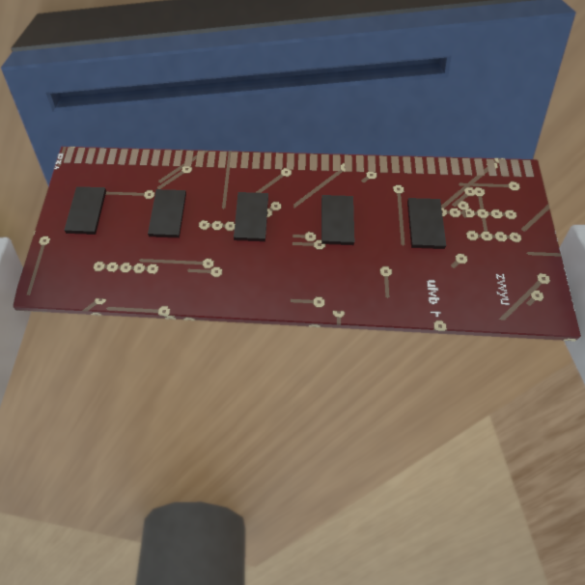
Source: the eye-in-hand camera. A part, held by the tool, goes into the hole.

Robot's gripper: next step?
Swing the part's tail end 4° right and 16° toward the camera, pivoting on its leading end. Twist it 4° counterclockwise, as seen from its tail end. Move the part 8.9 mm left. Then push it straight in.

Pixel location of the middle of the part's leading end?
[290, 154]

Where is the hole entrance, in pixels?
[243, 85]

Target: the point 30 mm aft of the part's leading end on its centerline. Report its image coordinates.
[284, 306]

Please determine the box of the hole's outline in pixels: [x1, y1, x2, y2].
[50, 58, 446, 109]

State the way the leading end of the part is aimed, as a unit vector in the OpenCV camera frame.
[0.08, -0.86, 0.51]

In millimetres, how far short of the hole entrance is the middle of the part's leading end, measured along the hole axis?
28.7 mm

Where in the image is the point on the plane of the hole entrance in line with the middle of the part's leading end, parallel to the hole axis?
[284, 81]
